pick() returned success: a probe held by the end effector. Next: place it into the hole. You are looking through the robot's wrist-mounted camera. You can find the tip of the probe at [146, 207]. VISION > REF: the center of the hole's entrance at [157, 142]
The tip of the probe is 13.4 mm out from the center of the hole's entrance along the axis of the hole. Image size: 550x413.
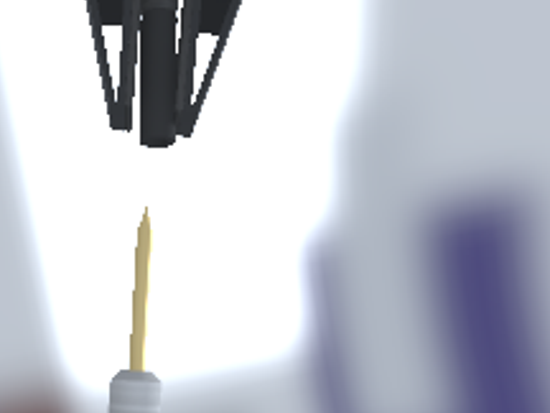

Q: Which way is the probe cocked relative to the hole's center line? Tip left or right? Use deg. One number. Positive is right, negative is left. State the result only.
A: 2.6
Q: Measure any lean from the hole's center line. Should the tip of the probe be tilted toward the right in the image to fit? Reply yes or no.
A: no
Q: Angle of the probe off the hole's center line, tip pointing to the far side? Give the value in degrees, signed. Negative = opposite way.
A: 0.8
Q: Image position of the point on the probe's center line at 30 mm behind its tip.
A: [137, 359]
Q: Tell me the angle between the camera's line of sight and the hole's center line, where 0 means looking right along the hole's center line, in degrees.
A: 71.5 deg
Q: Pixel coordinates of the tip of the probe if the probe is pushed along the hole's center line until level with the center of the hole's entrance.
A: [147, 136]
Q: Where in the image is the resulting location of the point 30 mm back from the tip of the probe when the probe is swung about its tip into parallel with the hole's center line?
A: [144, 360]
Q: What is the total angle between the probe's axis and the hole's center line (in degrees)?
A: 2.7 deg
